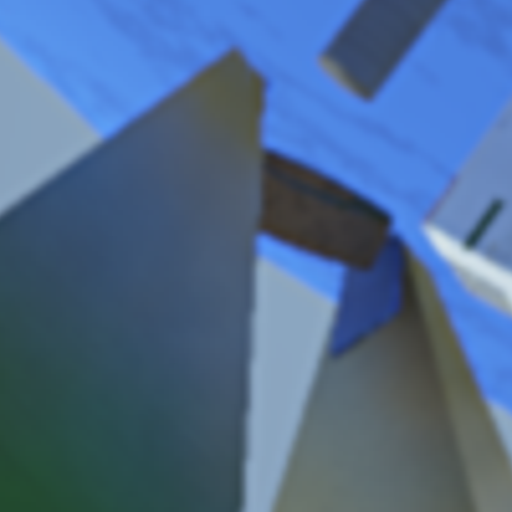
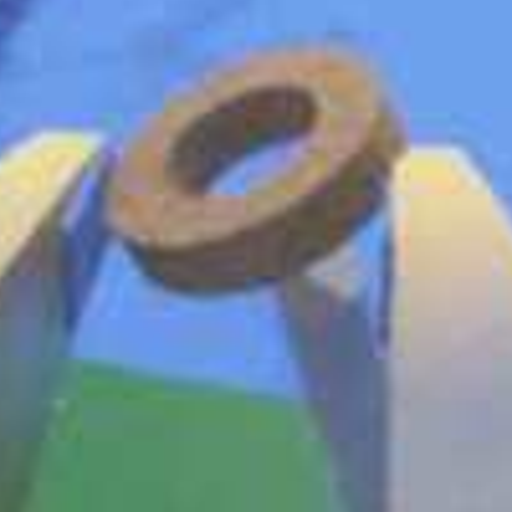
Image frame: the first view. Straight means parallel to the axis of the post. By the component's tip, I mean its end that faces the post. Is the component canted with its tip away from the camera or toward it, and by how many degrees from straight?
Tip toward the camera, 16.7°

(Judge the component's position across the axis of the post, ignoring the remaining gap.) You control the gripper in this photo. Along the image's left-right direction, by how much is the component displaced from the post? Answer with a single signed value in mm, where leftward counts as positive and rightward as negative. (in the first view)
-1.8 mm

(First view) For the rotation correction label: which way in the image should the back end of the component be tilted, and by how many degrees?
Left, 11.7°
